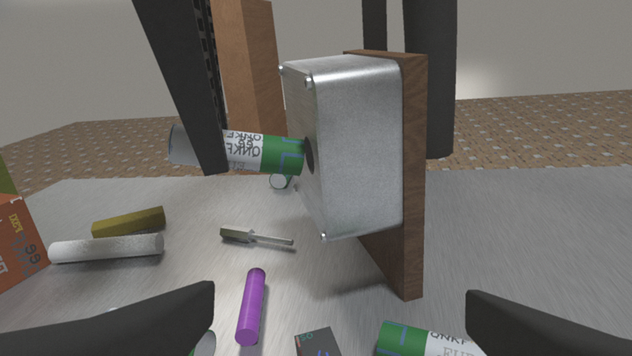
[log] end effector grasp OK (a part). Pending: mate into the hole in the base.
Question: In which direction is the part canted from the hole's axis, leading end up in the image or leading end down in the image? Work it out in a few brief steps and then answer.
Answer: Leading end at [301, 157]
50 mm back along its center line: [210, 147]
If it were straight, that would be at [211, 173]
The difference has a component of 25.7 px up in the image
At about 1.86 px/mm, that's 25.7 / 1.86 = 13.8 mm
Its back end leans asin(13.8 / 50) = 16° that way, so its leading end points down in the image
Answer: Down

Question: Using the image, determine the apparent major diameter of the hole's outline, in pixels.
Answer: 39 px

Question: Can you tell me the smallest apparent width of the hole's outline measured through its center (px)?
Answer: 8 px

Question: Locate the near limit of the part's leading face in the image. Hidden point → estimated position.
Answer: [304, 157]

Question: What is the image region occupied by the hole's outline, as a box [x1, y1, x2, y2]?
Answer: [304, 136, 314, 174]

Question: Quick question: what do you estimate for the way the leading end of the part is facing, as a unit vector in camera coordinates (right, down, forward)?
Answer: [0.97, 0.10, 0.21]

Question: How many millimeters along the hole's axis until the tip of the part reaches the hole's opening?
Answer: 4.4 mm

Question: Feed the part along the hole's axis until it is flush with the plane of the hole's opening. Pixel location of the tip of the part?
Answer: [308, 156]
